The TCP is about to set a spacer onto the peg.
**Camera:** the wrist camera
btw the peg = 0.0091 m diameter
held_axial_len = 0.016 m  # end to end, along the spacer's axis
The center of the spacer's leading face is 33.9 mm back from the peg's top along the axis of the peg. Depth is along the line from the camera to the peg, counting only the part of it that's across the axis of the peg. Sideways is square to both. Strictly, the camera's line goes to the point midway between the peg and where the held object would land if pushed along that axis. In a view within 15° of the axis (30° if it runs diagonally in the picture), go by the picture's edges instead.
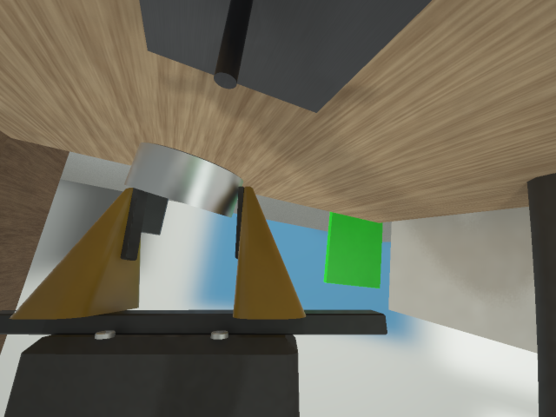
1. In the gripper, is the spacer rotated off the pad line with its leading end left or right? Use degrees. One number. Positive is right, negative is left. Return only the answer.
18
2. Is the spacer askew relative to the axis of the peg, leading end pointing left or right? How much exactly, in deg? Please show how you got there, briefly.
Leading end at (195, 164)
10 mm back along its center line: (186, 188)
If it were straight, that would be at (189, 189)
The difference has a component of 3.3 px left
At about 2.76 px/mm, that's 3.3 / 2.76 = 1.2 mm
Its back end leans asin(1.2 / 10) = 7° that way, so its leading end points right
Answer: right, 7°
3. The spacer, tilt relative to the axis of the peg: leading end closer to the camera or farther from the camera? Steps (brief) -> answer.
Leading end at (195, 164)
10 mm back along its center line: (186, 188)
If it were straight, that would be at (189, 189)
The difference has a component of 0.9 px farther from the camera
At about 0.56 px/mm, that's 0.9 / 0.56 = 1.6 mm
Its back end leans asin(1.6 / 10) = 9° that way, so its leading end points closer to the camera
Answer: closer
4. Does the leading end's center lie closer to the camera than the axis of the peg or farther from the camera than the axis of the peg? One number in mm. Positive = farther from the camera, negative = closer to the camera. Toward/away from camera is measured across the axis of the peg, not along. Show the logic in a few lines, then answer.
Leading end at (195, 164), peg at (225, 81)
Gap along the axis ≈ 33.9 mm
Pushed straight on, it lands at (211, 89)
Its miss has a component of 13.0 px farther from the camera
Scale that way ≈ 1.48 px/mm
Offset = 13.0 / 1.48 = 8.8 mm
Answer: 8.8
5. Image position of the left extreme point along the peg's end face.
(213, 76)
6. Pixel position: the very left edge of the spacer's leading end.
(140, 145)
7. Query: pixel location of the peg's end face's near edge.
(227, 73)
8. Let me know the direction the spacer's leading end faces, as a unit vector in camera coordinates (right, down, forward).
[0.30, -0.95, 0.10]
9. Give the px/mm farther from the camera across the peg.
1.6
